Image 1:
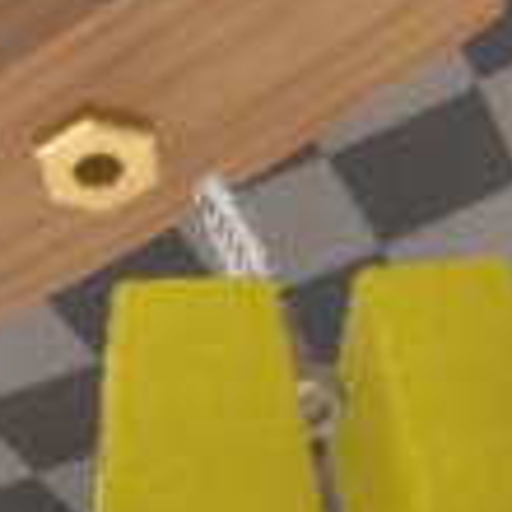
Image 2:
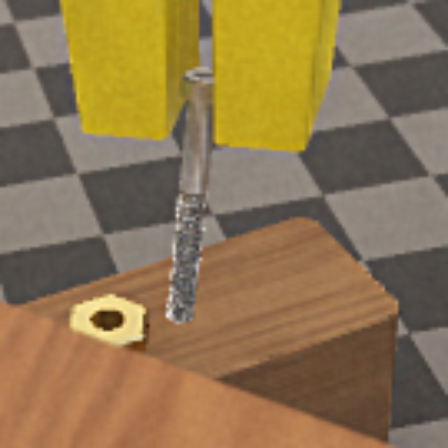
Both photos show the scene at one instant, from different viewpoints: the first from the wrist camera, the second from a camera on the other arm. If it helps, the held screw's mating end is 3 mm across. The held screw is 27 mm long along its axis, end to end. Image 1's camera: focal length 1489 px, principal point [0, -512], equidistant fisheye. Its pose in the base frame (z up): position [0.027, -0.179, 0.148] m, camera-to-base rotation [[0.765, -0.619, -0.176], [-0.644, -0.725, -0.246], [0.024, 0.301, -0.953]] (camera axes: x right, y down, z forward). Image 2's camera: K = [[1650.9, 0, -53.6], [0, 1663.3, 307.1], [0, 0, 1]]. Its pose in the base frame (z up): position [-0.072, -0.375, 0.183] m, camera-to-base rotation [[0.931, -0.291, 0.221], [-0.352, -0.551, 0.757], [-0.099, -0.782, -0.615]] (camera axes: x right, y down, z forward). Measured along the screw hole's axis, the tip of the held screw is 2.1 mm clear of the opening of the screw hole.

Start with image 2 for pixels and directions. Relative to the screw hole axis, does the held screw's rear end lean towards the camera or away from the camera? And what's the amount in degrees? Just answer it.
away, 13°

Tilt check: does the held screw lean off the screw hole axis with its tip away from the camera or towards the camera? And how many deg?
towards, 13°

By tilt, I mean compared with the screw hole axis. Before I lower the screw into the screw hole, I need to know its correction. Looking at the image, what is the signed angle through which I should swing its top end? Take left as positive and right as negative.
6°

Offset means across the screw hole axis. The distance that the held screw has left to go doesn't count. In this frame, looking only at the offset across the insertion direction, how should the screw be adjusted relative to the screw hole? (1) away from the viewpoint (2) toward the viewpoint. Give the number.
1

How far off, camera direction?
2.7 mm too close to the camera.

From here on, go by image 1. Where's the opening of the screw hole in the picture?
[98, 170]

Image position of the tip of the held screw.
[214, 190]

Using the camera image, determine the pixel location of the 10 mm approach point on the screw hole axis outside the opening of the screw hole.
[109, 269]

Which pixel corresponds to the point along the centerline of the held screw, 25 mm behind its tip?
[301, 394]

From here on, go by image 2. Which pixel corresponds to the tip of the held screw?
[180, 317]

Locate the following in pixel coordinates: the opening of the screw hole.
[107, 319]

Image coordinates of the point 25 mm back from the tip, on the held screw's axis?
[203, 94]

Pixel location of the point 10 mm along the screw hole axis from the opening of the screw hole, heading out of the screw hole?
[104, 245]

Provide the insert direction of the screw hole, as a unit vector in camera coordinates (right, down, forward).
[0.10, 0.78, 0.62]

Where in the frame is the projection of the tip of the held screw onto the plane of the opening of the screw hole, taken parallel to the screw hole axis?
[180, 333]

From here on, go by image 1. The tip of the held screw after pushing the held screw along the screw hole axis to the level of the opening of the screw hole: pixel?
[210, 171]

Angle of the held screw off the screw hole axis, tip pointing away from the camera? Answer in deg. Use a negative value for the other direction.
+13

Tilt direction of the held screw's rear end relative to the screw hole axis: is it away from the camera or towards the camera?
towards
